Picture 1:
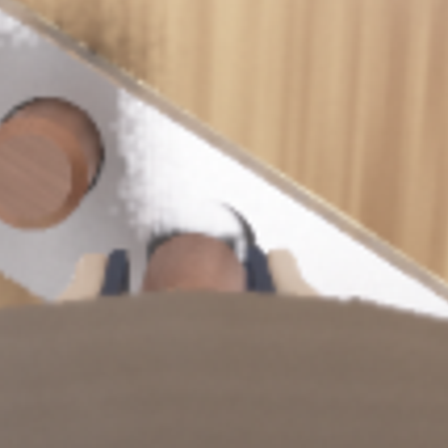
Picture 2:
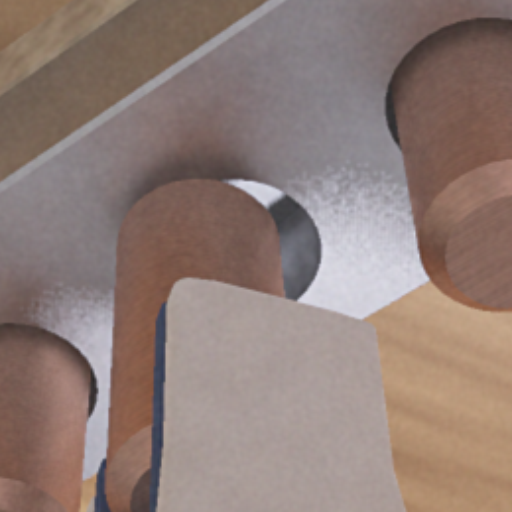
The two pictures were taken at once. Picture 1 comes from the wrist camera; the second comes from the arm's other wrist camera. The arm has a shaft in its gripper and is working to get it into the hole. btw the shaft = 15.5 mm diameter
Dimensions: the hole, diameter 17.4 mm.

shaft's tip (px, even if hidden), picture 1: (195, 280)
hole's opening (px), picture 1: (202, 254)
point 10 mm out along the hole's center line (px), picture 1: (203, 268)
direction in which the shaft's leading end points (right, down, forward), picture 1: [0.05, -0.14, 0.99]
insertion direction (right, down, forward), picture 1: [0.01, -0.14, 0.99]
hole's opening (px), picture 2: (232, 254)
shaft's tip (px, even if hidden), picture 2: (198, 236)
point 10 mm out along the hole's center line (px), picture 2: (234, 318)
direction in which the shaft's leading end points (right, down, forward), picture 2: [-0.01, -0.58, 0.82]
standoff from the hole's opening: 0.4 mm
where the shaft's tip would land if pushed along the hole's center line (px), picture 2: (198, 233)
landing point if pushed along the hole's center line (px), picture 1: (195, 279)
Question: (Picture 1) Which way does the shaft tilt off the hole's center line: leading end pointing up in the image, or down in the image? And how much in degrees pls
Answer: 0 degrees
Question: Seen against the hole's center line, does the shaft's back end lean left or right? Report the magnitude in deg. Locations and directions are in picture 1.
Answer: left, 2 degrees
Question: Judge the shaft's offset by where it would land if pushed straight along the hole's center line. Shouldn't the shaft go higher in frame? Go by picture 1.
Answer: Yes
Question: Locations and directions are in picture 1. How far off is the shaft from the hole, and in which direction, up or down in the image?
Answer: 4.0 mm down
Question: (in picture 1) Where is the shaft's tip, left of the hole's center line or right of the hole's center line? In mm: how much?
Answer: left, 1.2 mm
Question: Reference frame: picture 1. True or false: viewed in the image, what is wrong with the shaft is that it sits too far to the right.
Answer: False
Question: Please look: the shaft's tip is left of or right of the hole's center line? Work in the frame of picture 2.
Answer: left
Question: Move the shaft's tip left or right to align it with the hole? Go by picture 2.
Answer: right
